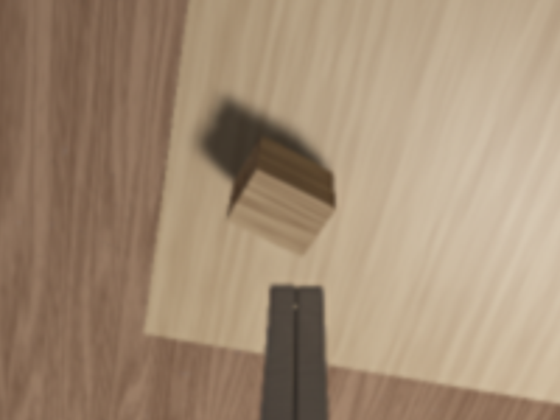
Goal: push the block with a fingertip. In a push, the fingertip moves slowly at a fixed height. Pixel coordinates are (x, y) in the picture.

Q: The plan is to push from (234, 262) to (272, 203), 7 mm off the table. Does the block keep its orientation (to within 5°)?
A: Yes
